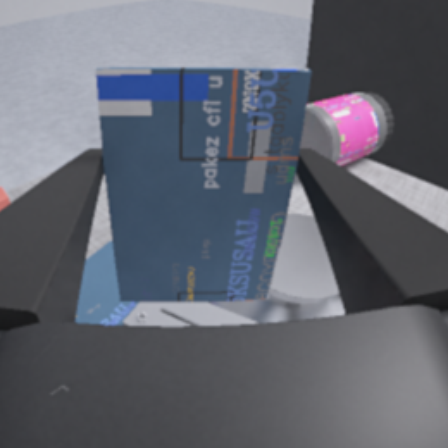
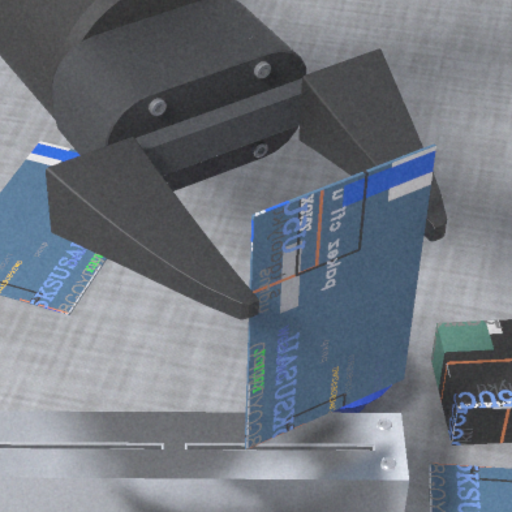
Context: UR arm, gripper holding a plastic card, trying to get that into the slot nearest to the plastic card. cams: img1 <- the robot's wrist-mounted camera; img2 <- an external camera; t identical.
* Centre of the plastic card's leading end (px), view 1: (194, 301)
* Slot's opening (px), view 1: (223, 336)
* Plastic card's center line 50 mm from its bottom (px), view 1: (200, 190)
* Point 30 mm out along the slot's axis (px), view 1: (231, 285)
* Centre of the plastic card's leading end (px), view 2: (325, 413)
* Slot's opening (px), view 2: (279, 446)
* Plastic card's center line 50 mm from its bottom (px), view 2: (337, 285)
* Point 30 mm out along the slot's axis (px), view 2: (283, 376)
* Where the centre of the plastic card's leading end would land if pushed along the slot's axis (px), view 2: (323, 446)
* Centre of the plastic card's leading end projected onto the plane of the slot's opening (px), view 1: (193, 324)

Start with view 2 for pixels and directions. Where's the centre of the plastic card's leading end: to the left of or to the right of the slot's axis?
Right

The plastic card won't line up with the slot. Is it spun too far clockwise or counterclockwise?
It's spun 31° too far counterclockwise.

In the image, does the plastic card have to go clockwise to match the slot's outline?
Yes.

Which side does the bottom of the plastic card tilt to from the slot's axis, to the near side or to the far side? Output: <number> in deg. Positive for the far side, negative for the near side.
0

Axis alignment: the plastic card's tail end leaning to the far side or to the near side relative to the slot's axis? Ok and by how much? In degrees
0°
